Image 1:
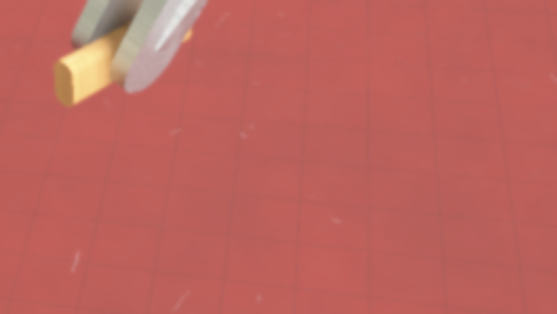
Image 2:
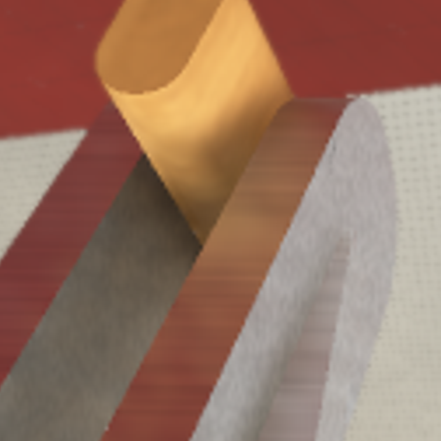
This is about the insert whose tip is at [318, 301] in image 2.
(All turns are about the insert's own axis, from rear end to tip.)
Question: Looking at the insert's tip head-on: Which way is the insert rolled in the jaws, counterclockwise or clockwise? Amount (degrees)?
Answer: 15.8° counterclockwise
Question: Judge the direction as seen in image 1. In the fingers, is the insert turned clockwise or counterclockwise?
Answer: counterclockwise
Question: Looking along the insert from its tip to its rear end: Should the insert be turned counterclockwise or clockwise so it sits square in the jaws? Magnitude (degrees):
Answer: 15.8° clockwise
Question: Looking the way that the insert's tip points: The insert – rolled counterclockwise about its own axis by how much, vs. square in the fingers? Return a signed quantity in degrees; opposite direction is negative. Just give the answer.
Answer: -15.8
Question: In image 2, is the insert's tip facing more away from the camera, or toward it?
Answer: away
